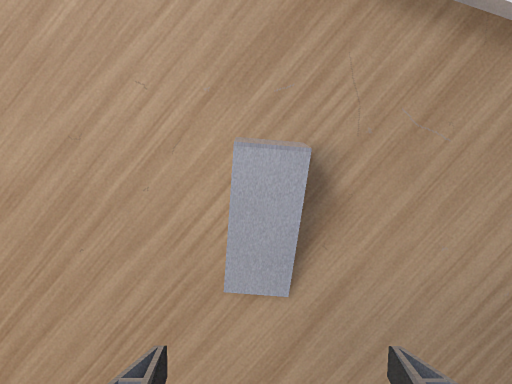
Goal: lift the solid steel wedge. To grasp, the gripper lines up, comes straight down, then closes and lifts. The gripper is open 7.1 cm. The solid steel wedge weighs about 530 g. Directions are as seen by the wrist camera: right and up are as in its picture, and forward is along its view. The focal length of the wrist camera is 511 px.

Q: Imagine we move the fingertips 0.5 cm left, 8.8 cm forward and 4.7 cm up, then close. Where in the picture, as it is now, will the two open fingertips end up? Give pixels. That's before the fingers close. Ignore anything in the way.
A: [188, 206] and [332, 207]

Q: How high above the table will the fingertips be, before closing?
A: 3.2 cm

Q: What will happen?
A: The fingers miss it, and close on air.

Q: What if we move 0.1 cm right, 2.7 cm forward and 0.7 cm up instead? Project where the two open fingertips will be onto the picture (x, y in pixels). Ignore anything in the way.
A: [183, 319] and [372, 320]

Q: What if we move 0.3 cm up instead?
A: [167, 352] and [387, 353]
